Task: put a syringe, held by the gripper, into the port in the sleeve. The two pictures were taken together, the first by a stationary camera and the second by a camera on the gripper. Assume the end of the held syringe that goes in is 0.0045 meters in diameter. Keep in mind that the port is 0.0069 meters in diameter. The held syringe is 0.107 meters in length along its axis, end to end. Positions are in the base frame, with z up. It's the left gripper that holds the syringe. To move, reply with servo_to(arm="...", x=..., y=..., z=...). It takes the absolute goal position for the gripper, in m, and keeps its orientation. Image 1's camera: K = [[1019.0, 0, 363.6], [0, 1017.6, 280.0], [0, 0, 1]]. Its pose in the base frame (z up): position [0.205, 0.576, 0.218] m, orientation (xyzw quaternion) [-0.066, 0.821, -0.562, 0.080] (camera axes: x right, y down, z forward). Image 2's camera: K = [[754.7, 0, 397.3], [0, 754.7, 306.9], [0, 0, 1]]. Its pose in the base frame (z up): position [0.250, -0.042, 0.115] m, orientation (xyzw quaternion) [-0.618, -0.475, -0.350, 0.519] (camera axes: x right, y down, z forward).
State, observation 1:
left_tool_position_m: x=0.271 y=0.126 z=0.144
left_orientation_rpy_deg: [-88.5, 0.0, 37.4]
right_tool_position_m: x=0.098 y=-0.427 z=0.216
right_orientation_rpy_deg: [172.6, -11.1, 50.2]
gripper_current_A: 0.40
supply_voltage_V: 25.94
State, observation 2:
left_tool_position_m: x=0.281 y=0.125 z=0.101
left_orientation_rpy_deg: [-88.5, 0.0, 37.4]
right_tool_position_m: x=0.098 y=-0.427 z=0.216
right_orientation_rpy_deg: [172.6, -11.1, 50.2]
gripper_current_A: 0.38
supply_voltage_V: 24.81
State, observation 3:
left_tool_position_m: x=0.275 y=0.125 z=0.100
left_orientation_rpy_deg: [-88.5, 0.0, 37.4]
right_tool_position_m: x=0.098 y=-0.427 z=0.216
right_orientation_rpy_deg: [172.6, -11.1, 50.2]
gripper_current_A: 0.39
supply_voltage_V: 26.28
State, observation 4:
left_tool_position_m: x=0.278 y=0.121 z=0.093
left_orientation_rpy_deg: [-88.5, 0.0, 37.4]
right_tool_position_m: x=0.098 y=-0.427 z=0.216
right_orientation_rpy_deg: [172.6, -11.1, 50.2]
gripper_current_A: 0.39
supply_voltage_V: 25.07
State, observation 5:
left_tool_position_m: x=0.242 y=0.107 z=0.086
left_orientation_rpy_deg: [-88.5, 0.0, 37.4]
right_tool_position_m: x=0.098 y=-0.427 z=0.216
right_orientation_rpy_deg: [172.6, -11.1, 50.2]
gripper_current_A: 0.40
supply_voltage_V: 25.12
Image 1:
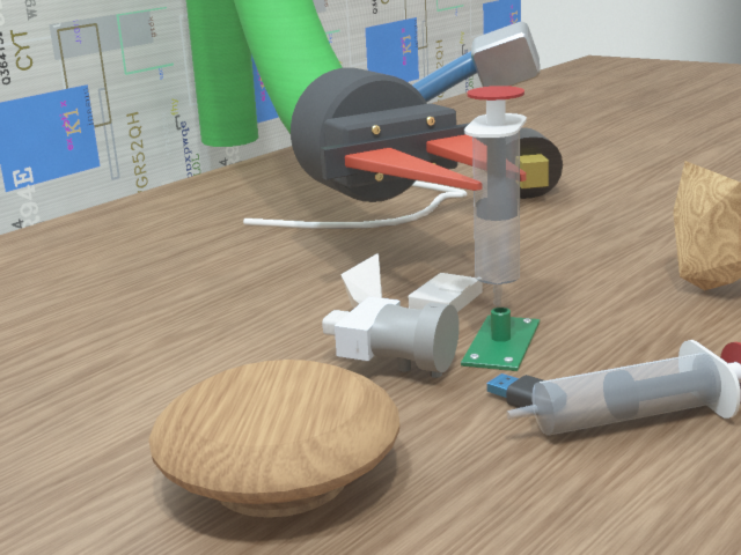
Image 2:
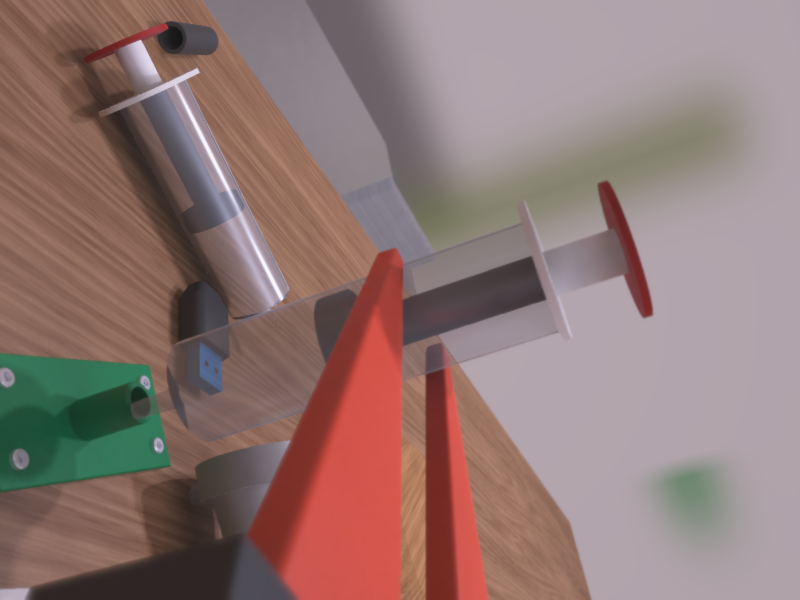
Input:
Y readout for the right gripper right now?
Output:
-0.427
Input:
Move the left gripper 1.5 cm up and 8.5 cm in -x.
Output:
servo_to(arm="left", x=0.157, y=0.107, z=0.101)
